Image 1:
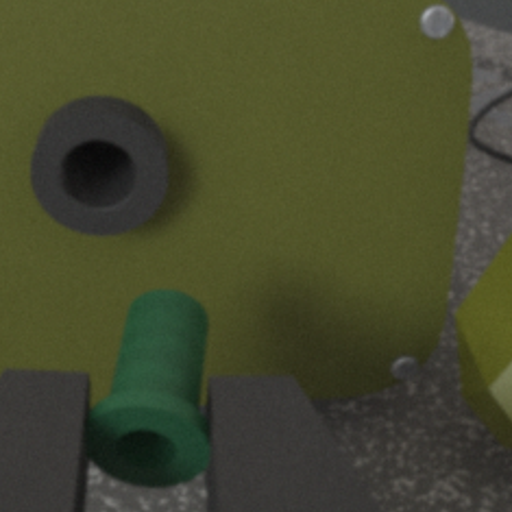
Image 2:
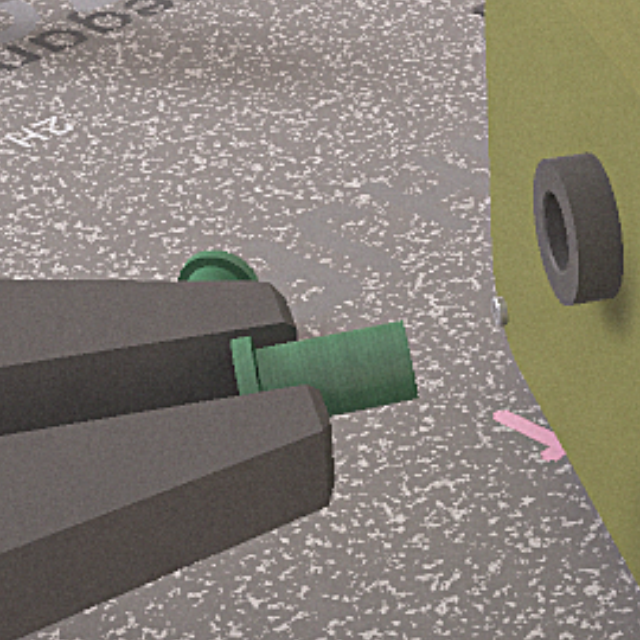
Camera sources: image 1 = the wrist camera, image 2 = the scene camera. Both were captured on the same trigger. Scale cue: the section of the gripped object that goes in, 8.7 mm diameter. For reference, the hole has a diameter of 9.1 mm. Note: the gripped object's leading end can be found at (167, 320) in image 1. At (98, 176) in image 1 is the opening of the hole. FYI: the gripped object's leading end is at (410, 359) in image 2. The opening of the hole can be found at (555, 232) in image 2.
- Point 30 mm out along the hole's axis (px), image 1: (77, 320)
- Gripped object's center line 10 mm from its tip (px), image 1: (156, 387)
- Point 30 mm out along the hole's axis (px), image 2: (289, 275)
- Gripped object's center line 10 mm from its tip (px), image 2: (318, 378)
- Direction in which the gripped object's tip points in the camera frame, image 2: [0.96, -0.20, 0.19]
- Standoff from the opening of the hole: 19 mm
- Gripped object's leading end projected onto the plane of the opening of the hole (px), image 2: (577, 329)
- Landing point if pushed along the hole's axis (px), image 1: (167, 231)

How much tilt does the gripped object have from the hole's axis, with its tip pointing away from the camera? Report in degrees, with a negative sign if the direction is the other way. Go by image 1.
-7.0

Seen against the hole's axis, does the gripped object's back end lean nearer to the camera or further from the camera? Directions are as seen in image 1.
Further

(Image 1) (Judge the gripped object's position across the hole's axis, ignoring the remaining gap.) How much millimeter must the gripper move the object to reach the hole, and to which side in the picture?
9 mm to the left

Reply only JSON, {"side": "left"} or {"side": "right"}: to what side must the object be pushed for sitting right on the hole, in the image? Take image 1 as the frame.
{"side": "left"}

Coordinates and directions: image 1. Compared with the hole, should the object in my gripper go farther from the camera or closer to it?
It should go closer to the camera.
